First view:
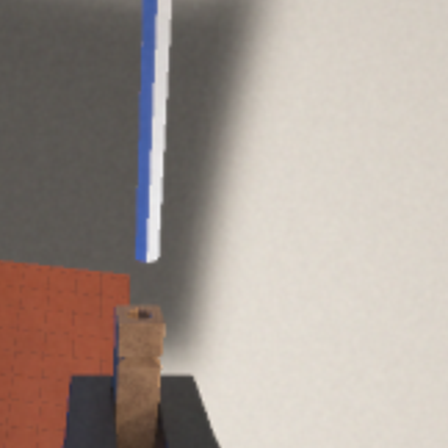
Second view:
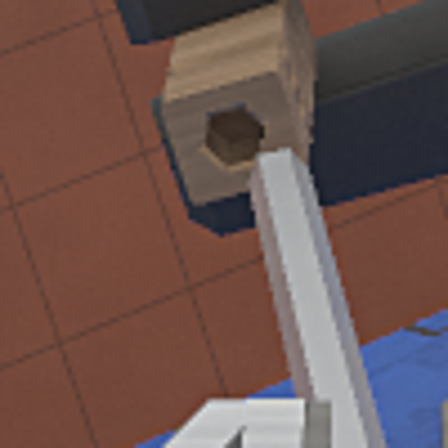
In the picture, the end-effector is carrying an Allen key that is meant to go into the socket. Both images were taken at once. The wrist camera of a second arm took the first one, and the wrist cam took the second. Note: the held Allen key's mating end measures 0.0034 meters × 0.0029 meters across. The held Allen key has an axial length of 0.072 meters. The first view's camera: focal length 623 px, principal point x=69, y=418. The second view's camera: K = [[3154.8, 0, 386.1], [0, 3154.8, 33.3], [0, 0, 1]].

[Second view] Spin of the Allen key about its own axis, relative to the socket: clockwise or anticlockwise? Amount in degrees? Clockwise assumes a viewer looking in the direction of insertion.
Clockwise, 5°
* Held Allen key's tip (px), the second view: x=278, y=175
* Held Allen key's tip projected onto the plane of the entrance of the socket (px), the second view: x=283, y=122
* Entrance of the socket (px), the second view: x=234, y=138
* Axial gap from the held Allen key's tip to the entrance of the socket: 8.9 mm
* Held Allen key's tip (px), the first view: x=146, y=258
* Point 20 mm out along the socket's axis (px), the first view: x=148, y=164

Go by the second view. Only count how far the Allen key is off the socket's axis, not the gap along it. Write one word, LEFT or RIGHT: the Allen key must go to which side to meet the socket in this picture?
LEFT

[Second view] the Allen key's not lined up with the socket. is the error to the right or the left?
to the right
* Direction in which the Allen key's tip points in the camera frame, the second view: [-0.12, -0.30, 0.95]
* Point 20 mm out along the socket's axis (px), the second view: x=216, y=267

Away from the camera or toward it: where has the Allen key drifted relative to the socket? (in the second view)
Toward it
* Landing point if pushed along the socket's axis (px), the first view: x=142, y=322
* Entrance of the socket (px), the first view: x=139, y=314
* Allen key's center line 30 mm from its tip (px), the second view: x=335, y=402

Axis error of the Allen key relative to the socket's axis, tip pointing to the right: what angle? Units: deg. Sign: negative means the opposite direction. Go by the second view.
-7

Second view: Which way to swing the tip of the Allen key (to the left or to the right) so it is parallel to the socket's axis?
Right
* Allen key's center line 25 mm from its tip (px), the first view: x=155, y=35

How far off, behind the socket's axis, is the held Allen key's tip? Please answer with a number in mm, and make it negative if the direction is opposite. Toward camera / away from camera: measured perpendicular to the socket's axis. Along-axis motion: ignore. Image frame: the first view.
-2.9

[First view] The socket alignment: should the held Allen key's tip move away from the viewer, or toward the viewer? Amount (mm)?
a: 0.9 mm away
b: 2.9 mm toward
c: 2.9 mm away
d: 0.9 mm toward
c
